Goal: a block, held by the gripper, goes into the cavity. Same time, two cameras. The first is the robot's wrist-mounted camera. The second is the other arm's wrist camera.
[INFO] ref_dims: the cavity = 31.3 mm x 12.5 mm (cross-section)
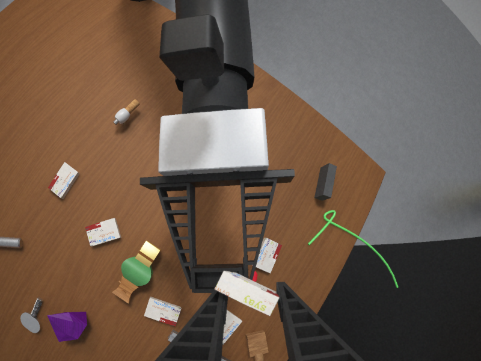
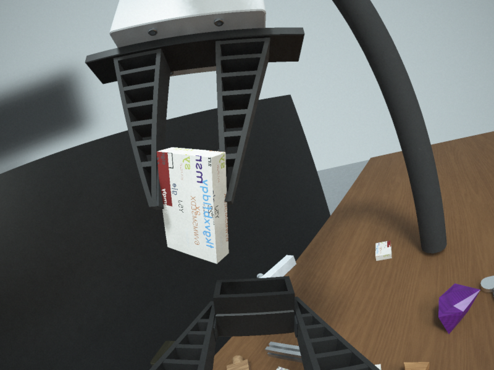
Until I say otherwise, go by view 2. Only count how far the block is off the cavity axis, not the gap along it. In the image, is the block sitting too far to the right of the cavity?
No
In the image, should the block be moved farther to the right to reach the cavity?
Yes
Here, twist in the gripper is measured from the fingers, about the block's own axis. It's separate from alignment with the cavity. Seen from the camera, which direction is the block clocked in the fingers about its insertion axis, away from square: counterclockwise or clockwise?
clockwise
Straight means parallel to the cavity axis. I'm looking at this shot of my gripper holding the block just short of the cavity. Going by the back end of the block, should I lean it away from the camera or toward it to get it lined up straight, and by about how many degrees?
Away from the camera, 11°
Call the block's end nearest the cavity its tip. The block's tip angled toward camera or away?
away
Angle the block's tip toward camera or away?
toward
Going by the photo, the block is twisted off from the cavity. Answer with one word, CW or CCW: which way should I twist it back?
CCW
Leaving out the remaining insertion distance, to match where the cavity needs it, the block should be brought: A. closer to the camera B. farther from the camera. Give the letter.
A
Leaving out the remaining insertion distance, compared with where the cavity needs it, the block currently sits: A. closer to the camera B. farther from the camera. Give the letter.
B
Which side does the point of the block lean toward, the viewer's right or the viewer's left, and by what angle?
The viewer's left, 2°
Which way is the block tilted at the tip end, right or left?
Left
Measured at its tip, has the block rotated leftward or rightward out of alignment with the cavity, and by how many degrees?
Leftward, 2°
